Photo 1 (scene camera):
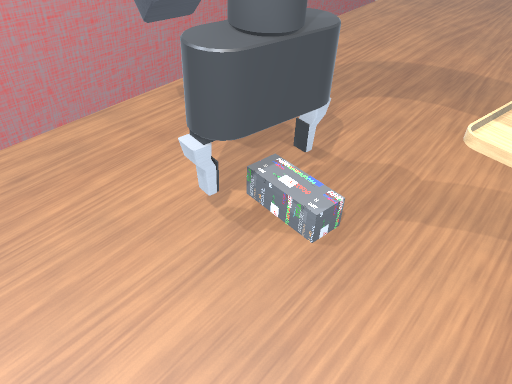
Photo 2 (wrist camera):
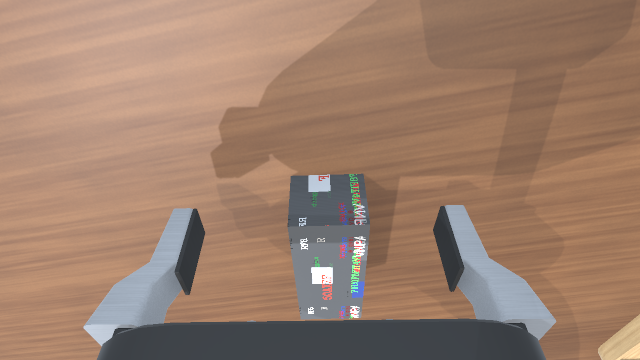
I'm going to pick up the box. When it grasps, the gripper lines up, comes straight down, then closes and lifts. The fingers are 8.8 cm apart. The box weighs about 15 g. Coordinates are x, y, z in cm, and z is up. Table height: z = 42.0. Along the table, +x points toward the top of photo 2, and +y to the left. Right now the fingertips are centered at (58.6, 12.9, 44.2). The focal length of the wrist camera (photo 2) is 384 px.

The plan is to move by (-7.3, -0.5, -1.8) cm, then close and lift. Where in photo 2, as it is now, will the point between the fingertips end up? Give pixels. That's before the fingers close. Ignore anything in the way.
(327, 279)

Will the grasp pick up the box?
Yes.
